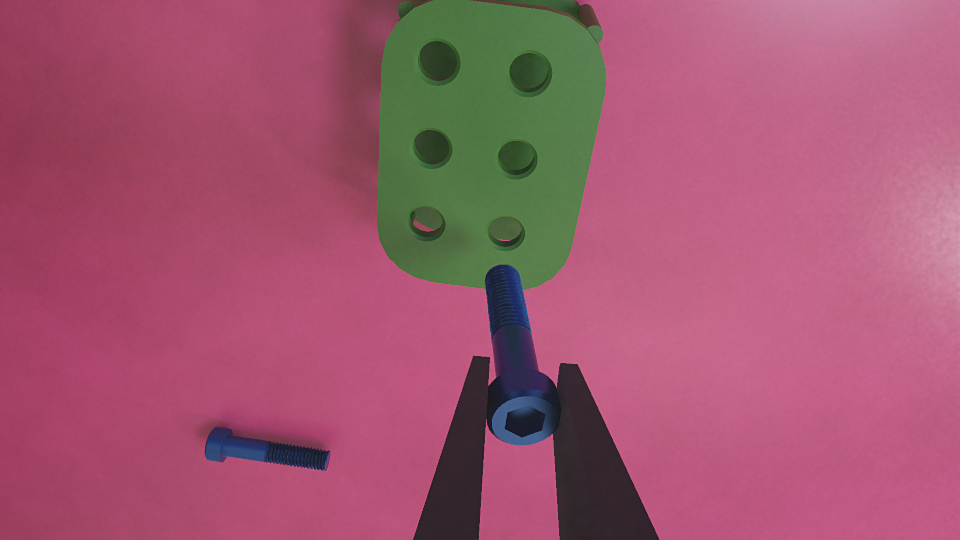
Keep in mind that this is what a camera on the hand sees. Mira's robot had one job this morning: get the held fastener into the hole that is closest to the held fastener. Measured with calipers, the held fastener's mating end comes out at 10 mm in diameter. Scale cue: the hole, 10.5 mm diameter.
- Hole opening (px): (504, 233)
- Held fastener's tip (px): (502, 278)
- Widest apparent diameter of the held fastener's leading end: 35 px
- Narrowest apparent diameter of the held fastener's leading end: 29 px
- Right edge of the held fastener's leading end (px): (519, 278)
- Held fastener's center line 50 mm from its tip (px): (522, 404)
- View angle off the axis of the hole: 29°
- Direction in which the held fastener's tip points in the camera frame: [-0.05, -0.52, 0.86]
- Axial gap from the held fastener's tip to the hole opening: 25.4 mm
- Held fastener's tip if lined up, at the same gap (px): (502, 279)
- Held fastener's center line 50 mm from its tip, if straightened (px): (495, 409)
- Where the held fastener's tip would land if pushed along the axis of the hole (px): (505, 233)
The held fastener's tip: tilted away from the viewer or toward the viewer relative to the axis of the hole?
Away
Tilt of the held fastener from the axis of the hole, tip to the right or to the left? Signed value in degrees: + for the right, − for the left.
-6
